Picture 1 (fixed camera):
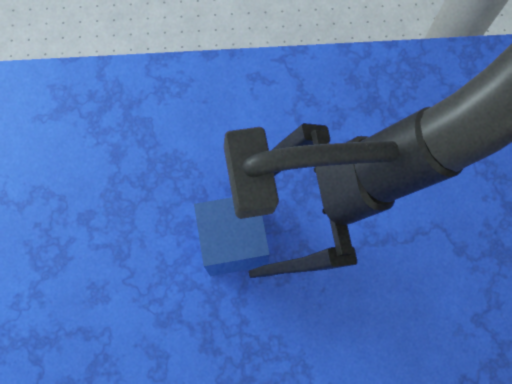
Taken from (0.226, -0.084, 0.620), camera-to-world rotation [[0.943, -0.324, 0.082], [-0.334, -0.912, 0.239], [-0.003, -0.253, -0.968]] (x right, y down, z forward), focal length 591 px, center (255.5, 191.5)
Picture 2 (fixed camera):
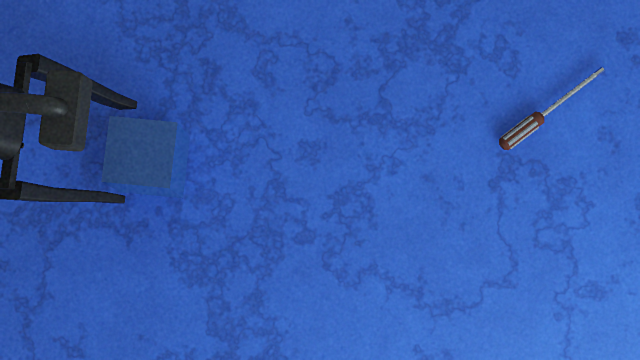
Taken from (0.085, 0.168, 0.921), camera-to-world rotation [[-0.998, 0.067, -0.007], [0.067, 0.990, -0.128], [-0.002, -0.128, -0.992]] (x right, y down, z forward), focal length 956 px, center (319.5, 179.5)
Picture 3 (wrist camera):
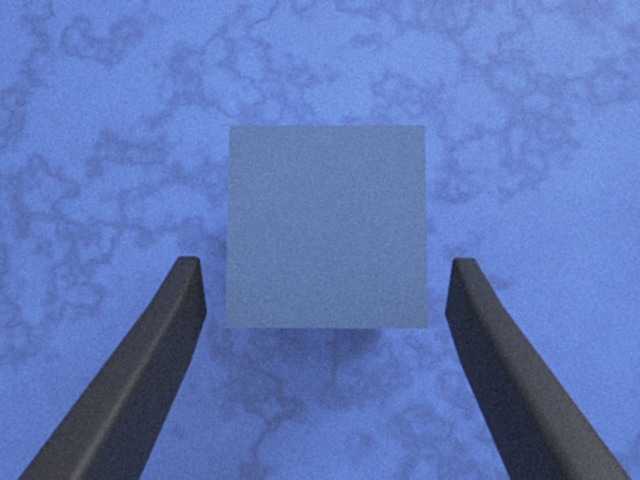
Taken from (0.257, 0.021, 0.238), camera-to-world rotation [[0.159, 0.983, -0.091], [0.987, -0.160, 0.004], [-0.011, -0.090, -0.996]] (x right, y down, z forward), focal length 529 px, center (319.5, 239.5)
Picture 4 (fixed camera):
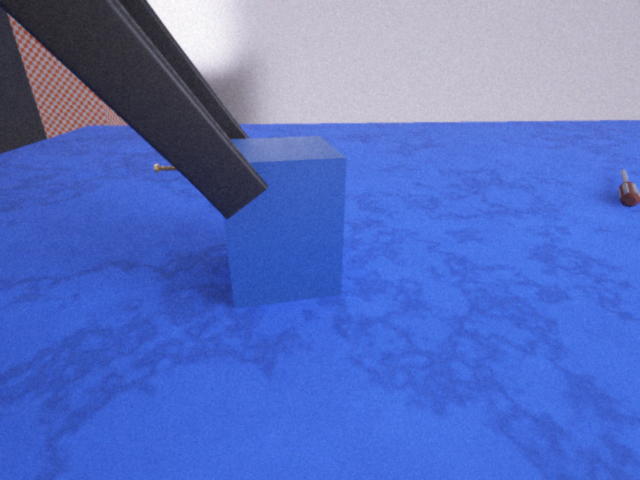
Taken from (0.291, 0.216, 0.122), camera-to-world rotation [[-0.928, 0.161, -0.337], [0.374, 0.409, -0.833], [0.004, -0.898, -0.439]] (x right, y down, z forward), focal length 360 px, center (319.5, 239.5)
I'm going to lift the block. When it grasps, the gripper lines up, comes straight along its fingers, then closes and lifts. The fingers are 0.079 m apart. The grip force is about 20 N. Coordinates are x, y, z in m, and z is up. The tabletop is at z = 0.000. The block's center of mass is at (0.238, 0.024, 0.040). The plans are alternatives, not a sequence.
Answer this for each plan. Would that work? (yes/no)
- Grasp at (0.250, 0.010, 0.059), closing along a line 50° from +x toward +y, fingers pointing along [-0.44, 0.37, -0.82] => no
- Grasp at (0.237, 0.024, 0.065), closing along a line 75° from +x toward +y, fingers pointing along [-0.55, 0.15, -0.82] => yes
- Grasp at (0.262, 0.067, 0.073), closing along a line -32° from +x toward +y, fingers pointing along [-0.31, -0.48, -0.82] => no
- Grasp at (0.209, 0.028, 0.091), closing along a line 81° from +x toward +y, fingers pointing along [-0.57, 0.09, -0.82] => no
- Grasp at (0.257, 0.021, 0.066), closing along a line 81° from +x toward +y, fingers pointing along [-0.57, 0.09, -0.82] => yes
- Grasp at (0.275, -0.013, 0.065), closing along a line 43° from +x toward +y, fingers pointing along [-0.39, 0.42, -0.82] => no
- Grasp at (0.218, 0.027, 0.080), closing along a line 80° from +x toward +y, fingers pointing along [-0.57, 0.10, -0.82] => yes
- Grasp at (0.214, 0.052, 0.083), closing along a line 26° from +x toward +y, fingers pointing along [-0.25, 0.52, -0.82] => no
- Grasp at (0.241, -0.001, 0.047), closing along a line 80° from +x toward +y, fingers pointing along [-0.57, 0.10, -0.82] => no
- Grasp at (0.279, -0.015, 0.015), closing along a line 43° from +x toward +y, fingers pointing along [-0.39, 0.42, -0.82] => no
